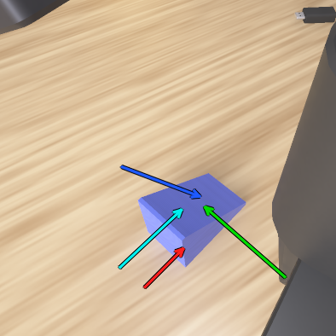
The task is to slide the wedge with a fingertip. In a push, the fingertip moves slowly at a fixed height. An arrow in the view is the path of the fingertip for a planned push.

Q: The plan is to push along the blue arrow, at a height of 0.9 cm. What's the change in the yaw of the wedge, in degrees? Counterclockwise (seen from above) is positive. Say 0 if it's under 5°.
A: -31
